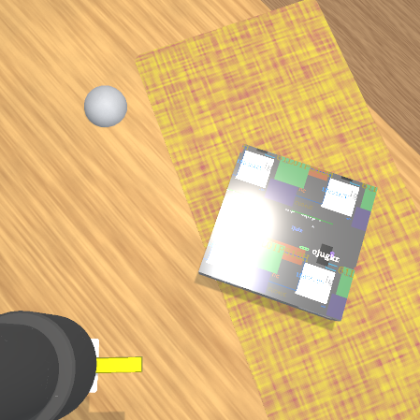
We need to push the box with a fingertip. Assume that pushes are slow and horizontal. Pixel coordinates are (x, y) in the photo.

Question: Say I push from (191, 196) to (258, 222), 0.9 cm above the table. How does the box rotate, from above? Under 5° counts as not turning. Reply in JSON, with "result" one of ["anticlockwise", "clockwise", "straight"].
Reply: {"result": "straight"}
